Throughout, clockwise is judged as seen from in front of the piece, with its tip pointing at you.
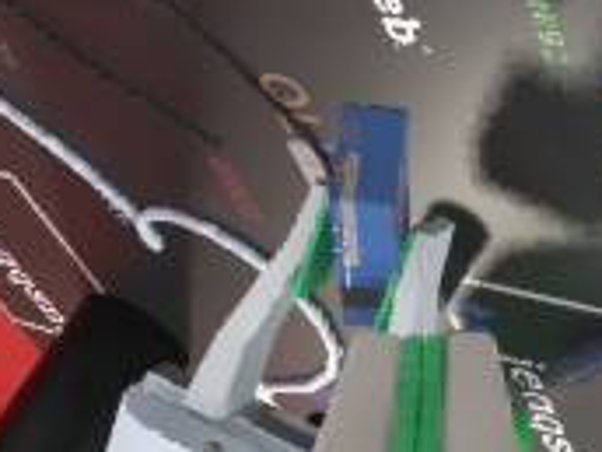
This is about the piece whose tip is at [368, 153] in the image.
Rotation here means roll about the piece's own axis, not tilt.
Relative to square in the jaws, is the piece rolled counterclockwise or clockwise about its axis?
Counterclockwise

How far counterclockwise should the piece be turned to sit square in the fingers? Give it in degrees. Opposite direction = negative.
-22
